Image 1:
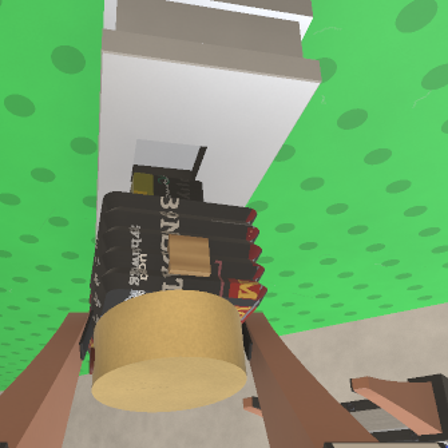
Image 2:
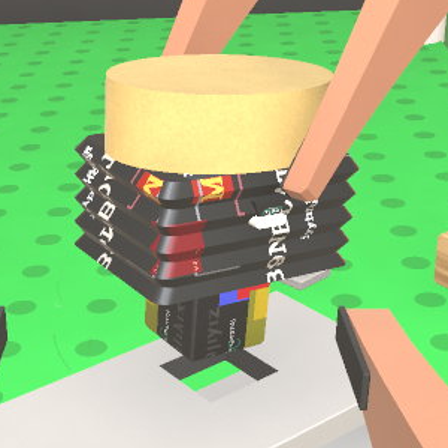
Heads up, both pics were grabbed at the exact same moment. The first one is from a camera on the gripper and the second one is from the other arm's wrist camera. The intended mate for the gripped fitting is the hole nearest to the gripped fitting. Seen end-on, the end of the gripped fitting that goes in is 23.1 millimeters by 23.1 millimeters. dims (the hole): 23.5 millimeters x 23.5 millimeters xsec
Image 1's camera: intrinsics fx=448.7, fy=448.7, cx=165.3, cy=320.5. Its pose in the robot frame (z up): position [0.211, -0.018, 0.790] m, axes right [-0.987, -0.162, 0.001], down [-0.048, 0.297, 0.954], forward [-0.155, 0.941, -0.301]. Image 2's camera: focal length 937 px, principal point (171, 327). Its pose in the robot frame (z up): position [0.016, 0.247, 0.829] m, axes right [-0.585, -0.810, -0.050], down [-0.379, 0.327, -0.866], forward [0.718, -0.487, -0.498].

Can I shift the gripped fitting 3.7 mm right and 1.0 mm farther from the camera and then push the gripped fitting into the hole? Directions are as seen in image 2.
No. Swing the gripped fitting's rear end 6° left and 3° closer to the camera, pivoting on its tip. Twist it 4° counterclockwise, as seen from its rear end. Then make that move, and guide it straight in.
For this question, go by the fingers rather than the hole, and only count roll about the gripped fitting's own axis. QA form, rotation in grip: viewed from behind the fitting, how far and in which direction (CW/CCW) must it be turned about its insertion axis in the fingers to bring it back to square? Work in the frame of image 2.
13° CCW
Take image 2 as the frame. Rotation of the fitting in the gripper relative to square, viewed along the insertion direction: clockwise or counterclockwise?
Clockwise
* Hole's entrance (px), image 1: (166, 165)
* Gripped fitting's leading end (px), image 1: (161, 198)
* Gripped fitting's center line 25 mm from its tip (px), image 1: (163, 259)
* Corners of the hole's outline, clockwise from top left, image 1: (136, 138), (207, 146), (192, 187), (130, 181)
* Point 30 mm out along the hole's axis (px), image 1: (166, 242)
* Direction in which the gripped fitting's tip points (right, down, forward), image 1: [-0.03, -0.91, 0.41]
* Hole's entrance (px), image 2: (218, 368)
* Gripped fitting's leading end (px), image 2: (203, 335)
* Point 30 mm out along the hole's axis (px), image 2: (215, 269)
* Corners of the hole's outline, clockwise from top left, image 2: (158, 365), (224, 337), (278, 371), (210, 402)
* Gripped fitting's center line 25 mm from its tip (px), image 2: (209, 248)
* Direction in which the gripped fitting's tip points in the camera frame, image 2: [-0.05, 0.89, 0.45]
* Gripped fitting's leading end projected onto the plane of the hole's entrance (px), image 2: (204, 370)
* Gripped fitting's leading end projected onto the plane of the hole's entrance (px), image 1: (161, 171)
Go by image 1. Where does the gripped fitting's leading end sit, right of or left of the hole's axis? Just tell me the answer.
Left
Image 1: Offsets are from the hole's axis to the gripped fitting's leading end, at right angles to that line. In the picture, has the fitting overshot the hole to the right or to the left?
It has overshot to the left.
